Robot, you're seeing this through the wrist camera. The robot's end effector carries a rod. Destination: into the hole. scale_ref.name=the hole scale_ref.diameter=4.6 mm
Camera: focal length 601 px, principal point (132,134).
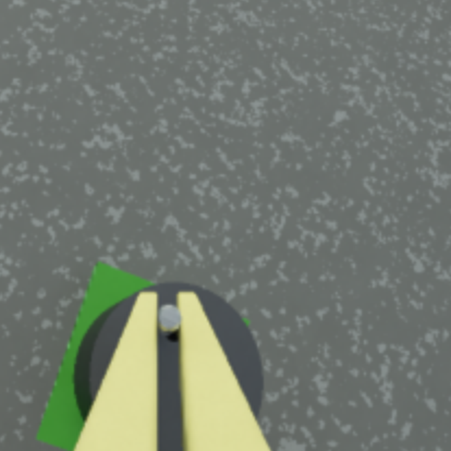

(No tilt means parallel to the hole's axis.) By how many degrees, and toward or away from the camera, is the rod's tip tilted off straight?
16.2 degrees, away from the camera.

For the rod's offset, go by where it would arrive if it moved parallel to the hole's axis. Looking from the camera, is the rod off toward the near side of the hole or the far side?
Near side

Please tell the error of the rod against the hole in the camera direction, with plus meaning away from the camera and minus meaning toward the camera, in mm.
-1.8 mm

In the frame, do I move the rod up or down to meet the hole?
down

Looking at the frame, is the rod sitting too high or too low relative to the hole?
Too high
